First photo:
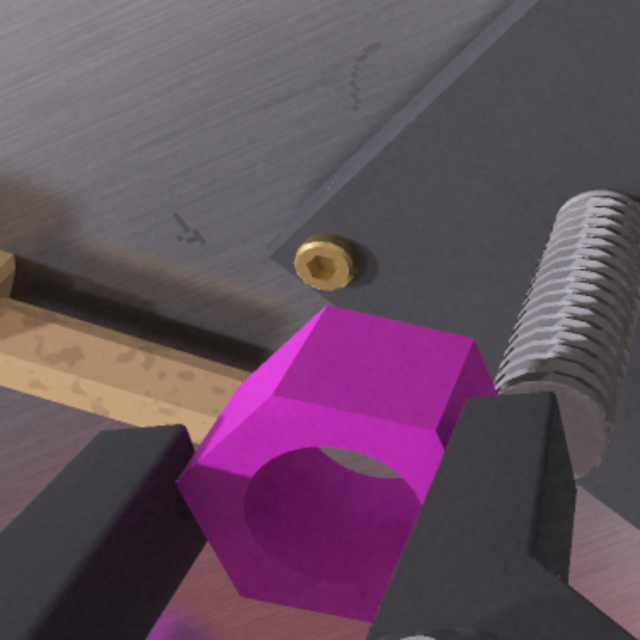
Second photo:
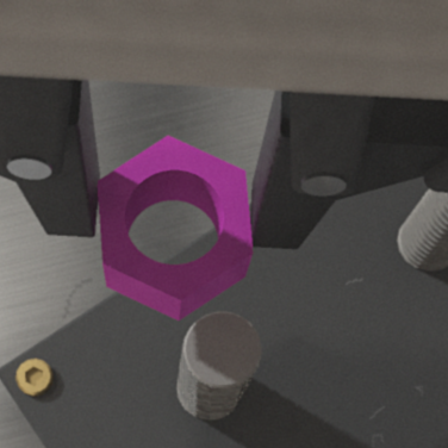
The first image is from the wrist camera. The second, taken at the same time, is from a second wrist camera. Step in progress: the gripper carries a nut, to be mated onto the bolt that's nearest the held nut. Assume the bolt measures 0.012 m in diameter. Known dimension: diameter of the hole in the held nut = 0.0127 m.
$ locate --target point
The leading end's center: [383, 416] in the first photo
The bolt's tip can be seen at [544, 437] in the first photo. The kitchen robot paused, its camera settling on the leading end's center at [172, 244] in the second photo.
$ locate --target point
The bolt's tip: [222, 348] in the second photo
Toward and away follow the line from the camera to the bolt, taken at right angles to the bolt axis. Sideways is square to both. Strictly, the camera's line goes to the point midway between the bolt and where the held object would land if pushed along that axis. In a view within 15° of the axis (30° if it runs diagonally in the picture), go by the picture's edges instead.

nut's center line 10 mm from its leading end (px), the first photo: [335, 514]
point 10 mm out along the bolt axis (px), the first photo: [518, 524]
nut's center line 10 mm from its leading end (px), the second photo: [174, 217]
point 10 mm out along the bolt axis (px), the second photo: [228, 332]
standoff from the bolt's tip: 9.8 mm
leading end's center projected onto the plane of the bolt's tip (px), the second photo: [171, 266]
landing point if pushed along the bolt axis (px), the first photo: [421, 335]

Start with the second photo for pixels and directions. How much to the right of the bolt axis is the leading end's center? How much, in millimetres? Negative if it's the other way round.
-9.6

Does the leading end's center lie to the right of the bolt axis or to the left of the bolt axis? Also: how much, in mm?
left, 9.6 mm

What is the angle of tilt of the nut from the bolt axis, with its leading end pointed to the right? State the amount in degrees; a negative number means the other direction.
0

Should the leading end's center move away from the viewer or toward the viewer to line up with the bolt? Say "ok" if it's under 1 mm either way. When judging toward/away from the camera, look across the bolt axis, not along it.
toward

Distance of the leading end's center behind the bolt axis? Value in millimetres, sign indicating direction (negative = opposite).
11.1

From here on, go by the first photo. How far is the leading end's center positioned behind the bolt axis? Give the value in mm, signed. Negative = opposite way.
-6.8

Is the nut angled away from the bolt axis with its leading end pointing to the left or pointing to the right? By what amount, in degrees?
0 deg
